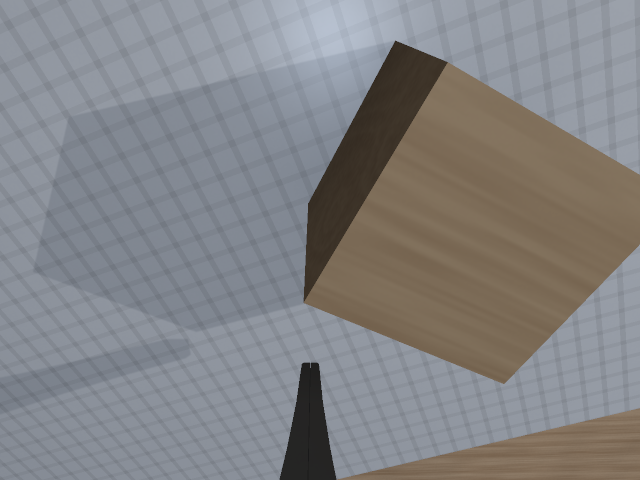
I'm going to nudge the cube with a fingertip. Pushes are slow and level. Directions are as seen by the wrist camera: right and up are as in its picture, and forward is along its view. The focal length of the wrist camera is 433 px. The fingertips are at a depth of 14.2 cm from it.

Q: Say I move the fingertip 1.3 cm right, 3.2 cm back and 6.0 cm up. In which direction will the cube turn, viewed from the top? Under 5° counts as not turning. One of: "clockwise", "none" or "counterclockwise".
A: clockwise

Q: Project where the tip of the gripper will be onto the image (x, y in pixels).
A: [357, 172]
